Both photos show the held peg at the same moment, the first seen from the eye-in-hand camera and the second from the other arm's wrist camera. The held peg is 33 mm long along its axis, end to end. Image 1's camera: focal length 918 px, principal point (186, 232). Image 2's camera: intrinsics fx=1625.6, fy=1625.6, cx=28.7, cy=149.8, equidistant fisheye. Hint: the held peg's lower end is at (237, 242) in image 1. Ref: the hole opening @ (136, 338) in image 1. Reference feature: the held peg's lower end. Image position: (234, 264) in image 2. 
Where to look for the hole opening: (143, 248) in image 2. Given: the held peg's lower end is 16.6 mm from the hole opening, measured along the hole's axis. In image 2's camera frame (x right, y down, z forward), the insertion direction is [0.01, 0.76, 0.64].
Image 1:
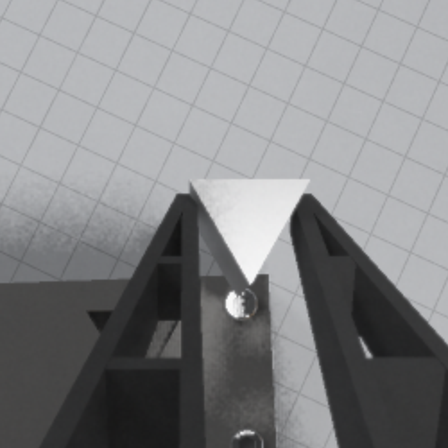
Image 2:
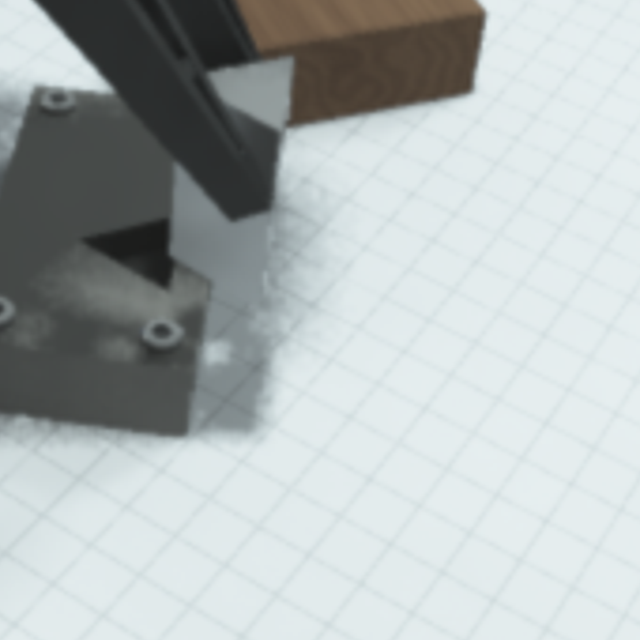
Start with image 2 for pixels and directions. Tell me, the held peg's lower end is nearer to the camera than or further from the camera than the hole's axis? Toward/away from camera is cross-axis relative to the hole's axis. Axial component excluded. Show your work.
Tip at (234, 264), hole at (143, 248)
Gap along the axis ≈ 16.6 mm
Pushed straight in, it lands at (225, 342)
Its miss has a component of 88.0 px nearer to the camera
Scale that way ≈ 4.51 px/mm
Offset = 88.0 / 4.51 = 19.5 mm
Final answer: Nearer
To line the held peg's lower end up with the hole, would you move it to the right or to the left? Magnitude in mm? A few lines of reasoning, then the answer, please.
Tip at (234, 264), hole at (143, 248)
Gap along the axis ≈ 16.6 mm
Pushed straight in, it lands at (225, 342)
Its miss has a component of 89.5 px to the right
Scale that way ≈ 6.37 px/mm
Offset = 89.5 / 6.37 = 14.1 mm
Final answer: 14.1 mm left
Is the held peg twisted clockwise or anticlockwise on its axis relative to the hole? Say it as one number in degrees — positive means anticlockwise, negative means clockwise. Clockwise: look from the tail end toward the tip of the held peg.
-2
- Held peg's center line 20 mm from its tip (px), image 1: (244, 226)
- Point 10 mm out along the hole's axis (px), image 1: (133, 337)
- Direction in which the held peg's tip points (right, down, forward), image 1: [0.00, 0.13, 0.99]
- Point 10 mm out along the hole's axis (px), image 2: (146, 202)
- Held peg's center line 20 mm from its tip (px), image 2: (245, 160)
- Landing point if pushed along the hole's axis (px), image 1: (232, 252)
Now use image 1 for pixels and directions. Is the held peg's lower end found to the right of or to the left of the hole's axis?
Right
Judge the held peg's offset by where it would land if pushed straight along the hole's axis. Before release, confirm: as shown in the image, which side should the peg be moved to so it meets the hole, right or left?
Left
